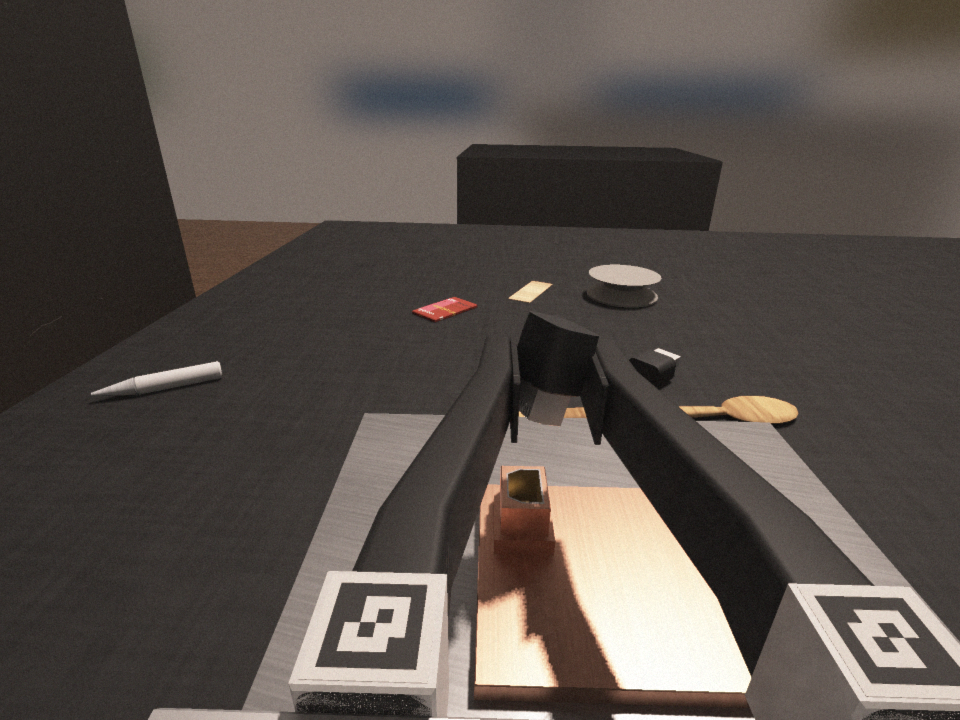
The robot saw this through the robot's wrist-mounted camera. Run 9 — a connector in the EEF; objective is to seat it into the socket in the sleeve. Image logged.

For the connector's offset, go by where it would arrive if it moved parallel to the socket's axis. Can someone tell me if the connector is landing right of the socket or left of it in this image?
It's landing right of it.
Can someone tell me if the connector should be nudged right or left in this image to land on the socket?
It should be nudged left.
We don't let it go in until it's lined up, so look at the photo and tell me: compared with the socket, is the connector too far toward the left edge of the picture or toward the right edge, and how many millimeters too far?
Toward the right edge, 1.3 mm
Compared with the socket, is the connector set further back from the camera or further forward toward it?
Further back
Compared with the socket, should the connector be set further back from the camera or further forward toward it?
Further forward
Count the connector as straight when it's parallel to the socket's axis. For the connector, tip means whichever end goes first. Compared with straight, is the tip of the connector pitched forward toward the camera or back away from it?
The tip is pitched forward toward the camera.
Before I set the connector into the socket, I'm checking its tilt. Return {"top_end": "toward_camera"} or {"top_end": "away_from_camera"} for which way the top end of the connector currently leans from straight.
{"top_end": "away_from_camera"}
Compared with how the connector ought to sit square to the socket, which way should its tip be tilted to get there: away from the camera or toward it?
Away from the camera
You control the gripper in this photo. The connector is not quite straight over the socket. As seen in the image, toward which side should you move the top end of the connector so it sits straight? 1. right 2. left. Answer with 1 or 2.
2
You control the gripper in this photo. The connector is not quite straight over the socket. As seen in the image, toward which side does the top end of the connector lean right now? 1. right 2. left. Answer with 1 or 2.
1
